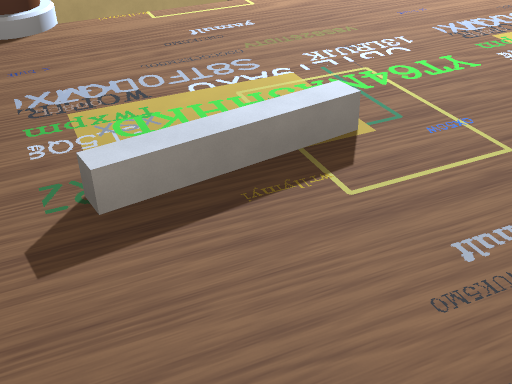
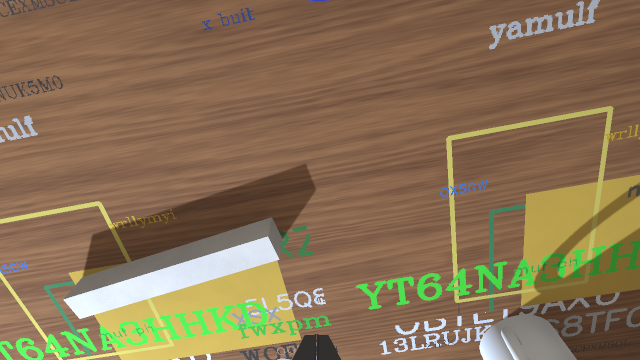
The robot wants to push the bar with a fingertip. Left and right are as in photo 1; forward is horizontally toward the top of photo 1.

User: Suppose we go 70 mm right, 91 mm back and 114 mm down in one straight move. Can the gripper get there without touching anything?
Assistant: Yes.
